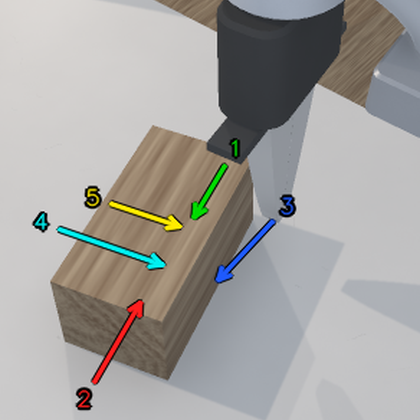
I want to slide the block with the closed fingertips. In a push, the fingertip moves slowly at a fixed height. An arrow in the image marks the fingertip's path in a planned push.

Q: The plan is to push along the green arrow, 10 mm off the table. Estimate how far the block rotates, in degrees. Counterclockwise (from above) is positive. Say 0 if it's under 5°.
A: 0
